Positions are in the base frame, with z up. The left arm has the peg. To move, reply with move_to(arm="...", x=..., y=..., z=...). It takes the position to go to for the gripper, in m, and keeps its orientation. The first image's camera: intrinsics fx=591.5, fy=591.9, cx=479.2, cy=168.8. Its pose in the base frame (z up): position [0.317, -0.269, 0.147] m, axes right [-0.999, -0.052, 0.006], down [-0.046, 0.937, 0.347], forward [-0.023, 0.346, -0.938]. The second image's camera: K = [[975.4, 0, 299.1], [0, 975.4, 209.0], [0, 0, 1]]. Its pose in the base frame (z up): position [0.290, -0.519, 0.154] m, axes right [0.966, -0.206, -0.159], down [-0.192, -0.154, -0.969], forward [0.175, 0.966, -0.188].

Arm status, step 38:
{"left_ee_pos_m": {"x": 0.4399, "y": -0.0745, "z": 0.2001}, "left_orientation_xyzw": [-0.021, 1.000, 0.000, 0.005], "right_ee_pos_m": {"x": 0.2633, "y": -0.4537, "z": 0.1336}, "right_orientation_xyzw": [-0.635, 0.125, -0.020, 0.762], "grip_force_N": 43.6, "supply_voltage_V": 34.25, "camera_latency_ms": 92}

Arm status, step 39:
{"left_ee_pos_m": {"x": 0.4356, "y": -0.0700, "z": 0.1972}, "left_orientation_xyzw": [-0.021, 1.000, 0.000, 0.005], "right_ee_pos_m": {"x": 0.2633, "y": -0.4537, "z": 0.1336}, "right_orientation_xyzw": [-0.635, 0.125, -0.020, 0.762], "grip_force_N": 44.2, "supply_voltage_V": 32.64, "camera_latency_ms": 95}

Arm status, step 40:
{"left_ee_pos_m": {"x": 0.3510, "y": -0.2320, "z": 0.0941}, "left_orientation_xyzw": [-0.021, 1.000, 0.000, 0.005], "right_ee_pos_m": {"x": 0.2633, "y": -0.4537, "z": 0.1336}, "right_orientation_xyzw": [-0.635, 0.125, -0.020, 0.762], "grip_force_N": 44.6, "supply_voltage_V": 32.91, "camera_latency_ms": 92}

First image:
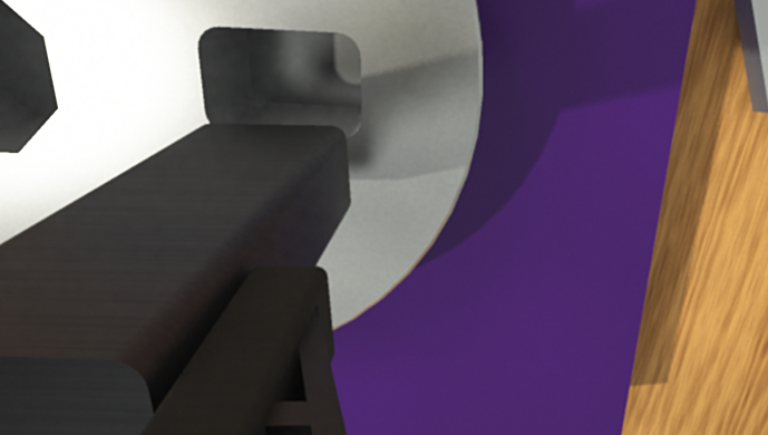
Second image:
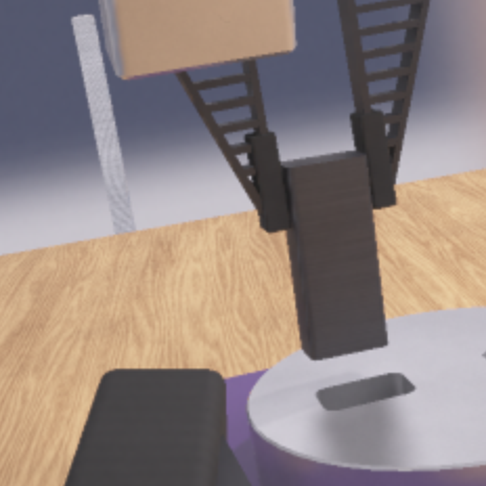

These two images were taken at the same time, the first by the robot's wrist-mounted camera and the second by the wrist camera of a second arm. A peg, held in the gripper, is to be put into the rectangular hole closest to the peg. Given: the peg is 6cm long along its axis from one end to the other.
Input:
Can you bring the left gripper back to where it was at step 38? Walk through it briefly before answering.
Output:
Now at {"x": 0.3510, "y": -0.2320, "z": 0.0941}
Move by {"x": 0.0889, "y": 0.1575, "z": 0.1060}
x: 0.3510 + 0.0889 = 0.4399
y: -0.2320 + 0.1575 = -0.0745
z: 0.0941 + 0.1060 = 0.2001
Answer: move_to(arm="left", x=0.4399, y=-0.0745, z=0.2001)
